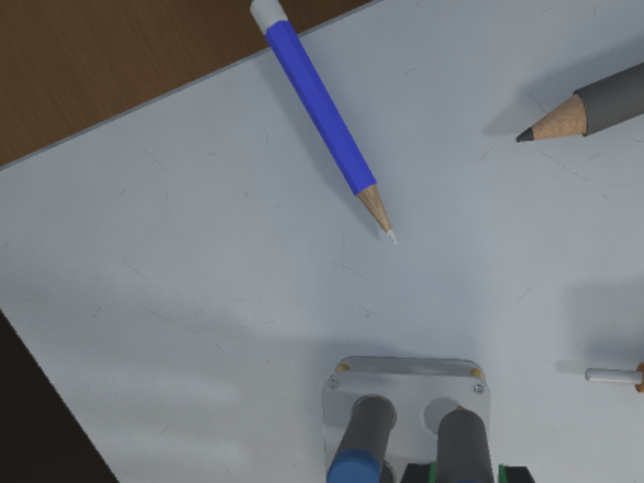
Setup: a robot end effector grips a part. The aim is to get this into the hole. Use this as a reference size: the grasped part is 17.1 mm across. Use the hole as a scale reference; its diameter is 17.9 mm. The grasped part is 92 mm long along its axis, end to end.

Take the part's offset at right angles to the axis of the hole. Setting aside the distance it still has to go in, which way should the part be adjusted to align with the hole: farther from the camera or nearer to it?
Farther
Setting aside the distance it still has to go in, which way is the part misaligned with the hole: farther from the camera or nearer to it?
Nearer
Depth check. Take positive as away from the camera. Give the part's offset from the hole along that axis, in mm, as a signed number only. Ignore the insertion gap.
-10.2
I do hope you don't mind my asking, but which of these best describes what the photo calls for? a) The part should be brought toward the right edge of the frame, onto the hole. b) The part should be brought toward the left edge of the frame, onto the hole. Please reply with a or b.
b
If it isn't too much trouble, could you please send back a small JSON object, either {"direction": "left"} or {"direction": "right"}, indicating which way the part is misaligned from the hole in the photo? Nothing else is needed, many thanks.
{"direction": "right"}
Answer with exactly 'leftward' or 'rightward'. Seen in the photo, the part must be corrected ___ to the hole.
leftward
